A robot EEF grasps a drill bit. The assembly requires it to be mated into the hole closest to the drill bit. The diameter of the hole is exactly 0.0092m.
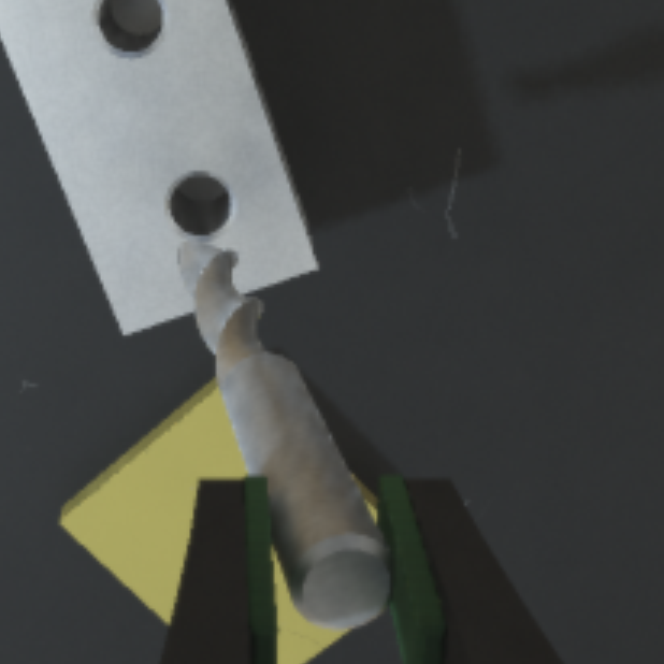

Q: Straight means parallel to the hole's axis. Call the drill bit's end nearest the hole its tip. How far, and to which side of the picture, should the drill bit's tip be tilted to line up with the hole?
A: 8° to the right
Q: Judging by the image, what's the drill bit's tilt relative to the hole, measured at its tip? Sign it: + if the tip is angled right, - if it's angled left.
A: -8°
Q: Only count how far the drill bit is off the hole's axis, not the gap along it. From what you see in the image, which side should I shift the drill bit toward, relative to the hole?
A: The left
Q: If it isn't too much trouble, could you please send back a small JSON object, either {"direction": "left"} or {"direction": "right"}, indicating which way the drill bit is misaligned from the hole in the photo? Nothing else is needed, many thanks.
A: {"direction": "right"}
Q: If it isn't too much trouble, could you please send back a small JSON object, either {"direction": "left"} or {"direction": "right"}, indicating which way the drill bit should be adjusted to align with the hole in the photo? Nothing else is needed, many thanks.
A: {"direction": "left"}
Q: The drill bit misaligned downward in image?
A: Yes
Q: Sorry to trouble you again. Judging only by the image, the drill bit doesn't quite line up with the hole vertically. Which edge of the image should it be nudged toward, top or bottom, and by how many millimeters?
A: Top, 2.5 mm
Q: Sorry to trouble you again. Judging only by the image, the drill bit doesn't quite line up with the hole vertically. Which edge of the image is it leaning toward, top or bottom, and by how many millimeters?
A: Bottom, 2.5 mm
